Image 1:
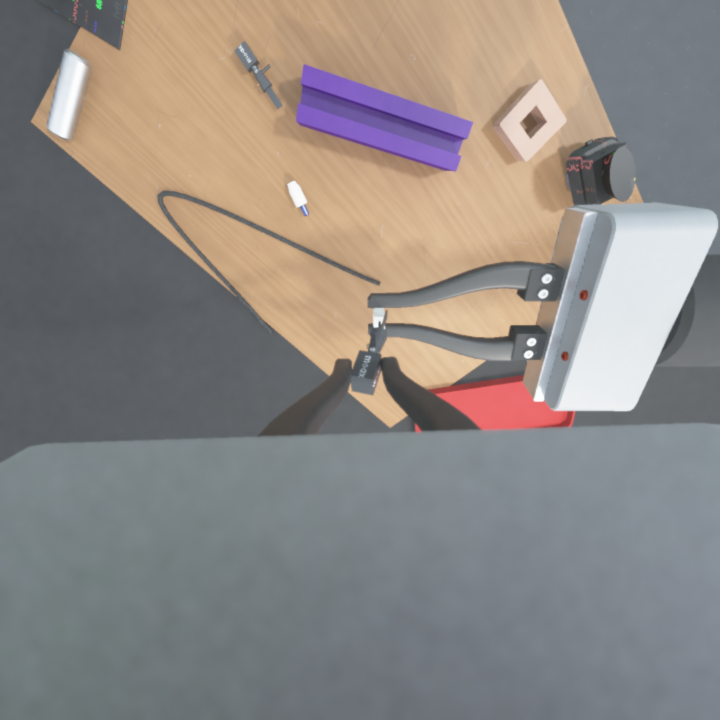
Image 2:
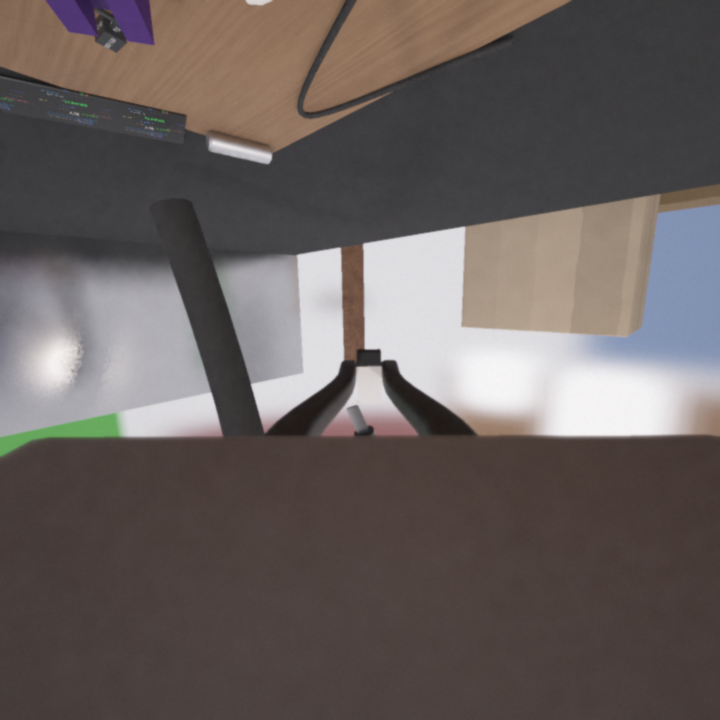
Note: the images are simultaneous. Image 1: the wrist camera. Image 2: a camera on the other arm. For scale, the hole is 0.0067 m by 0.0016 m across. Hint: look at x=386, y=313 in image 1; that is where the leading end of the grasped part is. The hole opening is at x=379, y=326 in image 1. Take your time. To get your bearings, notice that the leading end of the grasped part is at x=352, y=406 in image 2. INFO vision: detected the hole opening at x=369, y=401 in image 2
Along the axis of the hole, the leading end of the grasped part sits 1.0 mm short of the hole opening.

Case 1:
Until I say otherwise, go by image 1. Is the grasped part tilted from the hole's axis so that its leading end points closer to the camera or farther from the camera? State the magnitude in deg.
Closer, 17°
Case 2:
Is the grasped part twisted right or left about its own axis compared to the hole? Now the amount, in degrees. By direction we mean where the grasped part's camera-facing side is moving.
Right, 2°
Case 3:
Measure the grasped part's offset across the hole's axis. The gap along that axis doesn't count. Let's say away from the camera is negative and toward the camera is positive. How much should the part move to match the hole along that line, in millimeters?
-7 mm
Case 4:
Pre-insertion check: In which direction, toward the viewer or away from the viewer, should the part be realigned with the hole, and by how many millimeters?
Away from the viewer, 7 mm
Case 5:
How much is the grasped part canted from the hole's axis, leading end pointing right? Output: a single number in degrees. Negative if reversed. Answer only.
17
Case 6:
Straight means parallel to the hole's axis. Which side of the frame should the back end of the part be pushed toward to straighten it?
Right
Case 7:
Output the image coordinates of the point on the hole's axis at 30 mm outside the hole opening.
x=381, y=353
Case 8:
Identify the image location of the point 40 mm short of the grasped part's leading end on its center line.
x=367, y=370
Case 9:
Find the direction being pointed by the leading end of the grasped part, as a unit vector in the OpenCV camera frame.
[0.27, -0.73, 0.62]
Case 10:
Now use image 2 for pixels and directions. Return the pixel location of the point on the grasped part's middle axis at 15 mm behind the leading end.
x=363, y=430
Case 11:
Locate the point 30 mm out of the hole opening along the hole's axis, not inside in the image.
x=369, y=459
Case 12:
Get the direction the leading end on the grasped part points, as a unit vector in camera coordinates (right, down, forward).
[-0.33, -0.81, -0.48]
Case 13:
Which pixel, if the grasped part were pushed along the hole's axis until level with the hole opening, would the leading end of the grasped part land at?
x=351, y=404
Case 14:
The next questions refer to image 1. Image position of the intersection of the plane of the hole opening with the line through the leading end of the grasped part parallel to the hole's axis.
x=386, y=312
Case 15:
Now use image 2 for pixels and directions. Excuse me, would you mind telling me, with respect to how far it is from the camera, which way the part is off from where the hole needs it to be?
Too near the camera
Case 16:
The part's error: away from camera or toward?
Toward the camera.
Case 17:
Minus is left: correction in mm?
8 mm
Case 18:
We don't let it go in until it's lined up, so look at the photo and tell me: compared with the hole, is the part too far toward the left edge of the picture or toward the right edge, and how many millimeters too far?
Toward the left edge, 8 mm
